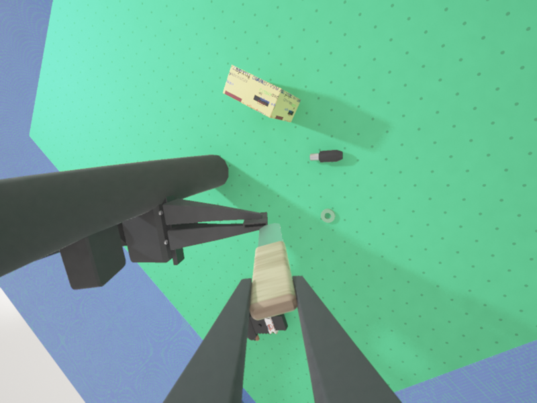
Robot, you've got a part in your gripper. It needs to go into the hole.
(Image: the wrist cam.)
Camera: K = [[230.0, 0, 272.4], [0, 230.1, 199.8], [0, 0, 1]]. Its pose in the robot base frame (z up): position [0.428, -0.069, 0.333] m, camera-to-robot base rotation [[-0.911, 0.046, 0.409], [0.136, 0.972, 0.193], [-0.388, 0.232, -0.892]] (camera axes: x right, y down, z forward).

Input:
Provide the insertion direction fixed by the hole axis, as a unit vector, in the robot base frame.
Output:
[0.42, -0.02, -0.91]

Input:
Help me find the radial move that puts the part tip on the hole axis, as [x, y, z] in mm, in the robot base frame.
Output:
[13.2, -0.6, 6.1]

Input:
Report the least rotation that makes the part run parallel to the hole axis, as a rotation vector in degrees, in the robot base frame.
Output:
[0, 0, 0]

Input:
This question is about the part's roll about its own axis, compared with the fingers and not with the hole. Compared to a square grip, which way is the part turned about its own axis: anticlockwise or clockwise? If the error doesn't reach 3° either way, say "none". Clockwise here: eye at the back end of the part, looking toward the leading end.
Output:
anticlockwise

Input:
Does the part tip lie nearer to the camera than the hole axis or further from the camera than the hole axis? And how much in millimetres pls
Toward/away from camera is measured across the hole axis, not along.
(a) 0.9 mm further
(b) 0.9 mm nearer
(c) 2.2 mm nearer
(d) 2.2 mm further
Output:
c

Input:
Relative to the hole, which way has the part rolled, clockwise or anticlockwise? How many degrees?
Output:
anticlockwise, 11.5°

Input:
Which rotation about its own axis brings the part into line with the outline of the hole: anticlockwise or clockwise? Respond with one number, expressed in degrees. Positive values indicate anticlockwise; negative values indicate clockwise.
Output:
-11.5

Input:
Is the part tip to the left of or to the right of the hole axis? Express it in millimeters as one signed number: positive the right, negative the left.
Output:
14.4

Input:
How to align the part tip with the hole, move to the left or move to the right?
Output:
left

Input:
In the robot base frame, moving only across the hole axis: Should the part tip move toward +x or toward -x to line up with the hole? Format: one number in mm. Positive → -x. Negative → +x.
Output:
-13.2

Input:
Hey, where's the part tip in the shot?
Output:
(269, 224)

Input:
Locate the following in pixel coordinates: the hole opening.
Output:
(255, 225)

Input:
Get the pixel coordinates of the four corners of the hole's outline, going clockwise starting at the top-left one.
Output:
(244, 225), (265, 223), (266, 225), (244, 227)

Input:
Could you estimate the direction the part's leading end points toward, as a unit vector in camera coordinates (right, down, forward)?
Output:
[-0.03, -0.21, 0.98]

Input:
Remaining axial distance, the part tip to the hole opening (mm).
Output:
Hard to tell from this far: roughly 0 to 12 mm. A closer look would settle it.

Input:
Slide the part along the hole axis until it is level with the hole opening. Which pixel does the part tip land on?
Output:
(269, 224)
